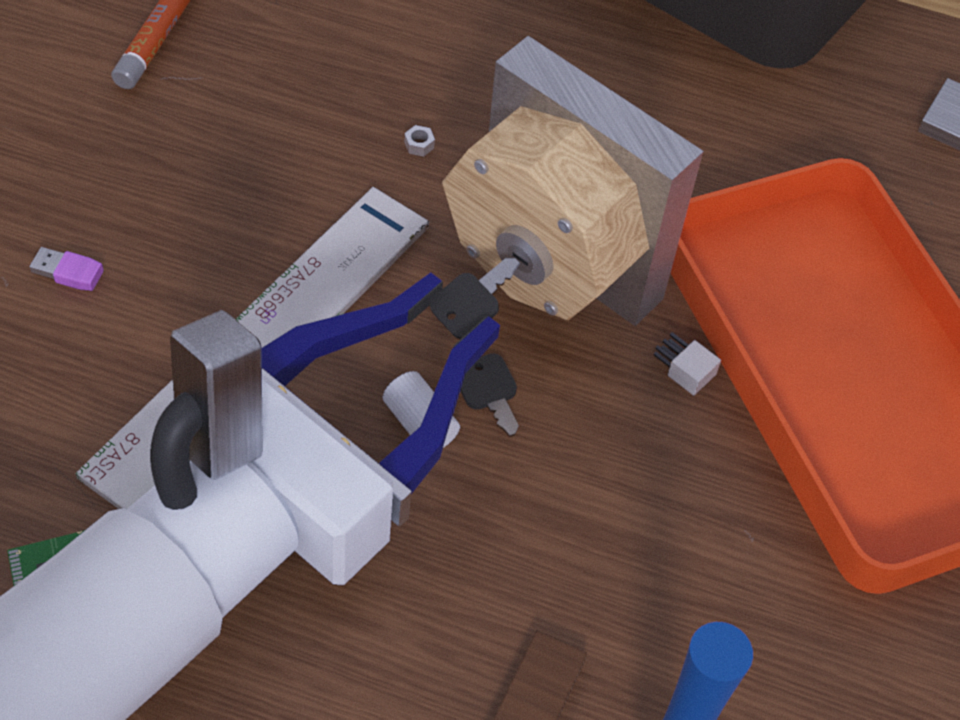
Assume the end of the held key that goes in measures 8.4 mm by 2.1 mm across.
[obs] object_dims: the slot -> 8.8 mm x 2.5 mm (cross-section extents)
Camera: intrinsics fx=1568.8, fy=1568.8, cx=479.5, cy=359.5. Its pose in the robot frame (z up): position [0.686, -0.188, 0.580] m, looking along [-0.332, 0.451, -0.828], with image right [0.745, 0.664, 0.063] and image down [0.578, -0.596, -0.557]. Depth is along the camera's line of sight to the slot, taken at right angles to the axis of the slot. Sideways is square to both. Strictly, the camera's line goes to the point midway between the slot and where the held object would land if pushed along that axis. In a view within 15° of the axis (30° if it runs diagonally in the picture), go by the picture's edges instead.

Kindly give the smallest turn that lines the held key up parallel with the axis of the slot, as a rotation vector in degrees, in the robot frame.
[-17, 0, 9]

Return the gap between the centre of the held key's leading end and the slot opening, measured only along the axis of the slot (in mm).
1.7 mm

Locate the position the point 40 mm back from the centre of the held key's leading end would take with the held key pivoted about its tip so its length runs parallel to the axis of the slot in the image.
(455, 317)

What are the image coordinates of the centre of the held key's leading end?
(517, 261)

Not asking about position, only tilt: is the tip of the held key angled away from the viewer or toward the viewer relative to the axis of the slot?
Toward

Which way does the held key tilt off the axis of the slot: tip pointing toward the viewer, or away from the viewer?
Toward

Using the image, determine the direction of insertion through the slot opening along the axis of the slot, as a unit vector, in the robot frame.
[-0.01, 1.00, 0.00]

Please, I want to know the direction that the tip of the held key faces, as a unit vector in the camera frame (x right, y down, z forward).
[0.76, -0.64, 0.13]

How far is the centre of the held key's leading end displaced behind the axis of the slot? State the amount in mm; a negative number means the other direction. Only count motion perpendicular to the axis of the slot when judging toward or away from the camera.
+0.1

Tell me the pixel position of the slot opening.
(520, 259)

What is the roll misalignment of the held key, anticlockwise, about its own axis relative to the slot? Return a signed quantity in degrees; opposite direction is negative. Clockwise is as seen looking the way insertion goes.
-1

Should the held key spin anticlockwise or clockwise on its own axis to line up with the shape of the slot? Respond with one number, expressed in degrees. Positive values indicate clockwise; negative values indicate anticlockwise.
-1

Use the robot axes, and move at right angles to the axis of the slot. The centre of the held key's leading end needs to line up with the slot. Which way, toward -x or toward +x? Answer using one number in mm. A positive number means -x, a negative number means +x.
-0.1

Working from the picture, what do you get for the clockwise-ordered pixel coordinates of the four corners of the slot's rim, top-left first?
(512, 251), (528, 262), (527, 266), (512, 255)

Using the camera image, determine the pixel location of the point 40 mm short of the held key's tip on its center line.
(446, 321)

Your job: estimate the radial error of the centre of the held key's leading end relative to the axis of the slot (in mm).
0.1 mm
